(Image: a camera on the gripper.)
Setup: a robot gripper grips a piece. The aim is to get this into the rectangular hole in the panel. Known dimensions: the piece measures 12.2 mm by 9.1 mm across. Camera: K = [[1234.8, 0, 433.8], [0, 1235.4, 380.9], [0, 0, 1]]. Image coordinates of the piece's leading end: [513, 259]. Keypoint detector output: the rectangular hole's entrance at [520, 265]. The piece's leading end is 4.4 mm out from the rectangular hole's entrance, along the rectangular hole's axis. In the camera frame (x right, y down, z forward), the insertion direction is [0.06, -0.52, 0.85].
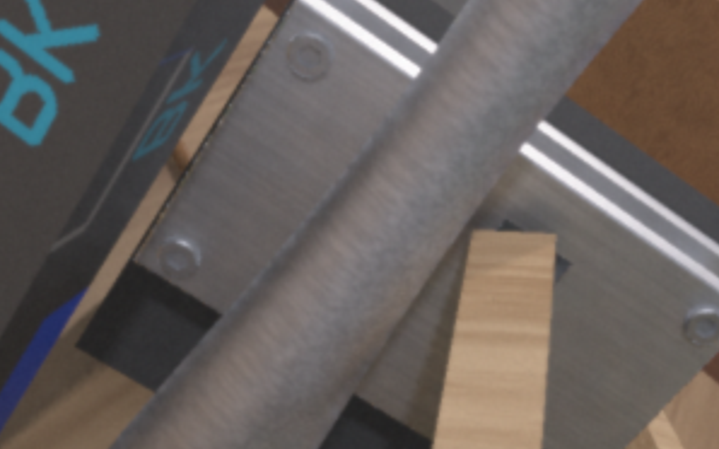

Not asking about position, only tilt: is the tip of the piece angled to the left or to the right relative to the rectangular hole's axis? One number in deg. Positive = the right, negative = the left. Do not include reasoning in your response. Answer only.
+4

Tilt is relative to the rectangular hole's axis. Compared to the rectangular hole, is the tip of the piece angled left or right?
Right.

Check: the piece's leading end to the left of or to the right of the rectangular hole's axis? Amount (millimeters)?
1.1 mm left

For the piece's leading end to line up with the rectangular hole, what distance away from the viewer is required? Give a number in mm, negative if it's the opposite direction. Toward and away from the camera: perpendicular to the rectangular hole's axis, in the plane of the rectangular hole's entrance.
+3.2

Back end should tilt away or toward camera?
toward

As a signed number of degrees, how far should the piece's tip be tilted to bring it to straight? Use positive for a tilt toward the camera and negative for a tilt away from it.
-5°

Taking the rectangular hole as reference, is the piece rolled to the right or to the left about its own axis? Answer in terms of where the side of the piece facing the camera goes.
left
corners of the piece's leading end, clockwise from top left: [472, 230], [555, 234], [552, 287], [472, 283]
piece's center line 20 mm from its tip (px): [504, 334]
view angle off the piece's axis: 31°
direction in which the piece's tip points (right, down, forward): [0.11, -0.59, 0.80]
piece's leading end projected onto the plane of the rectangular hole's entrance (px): [513, 246]
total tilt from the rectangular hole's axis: 6°
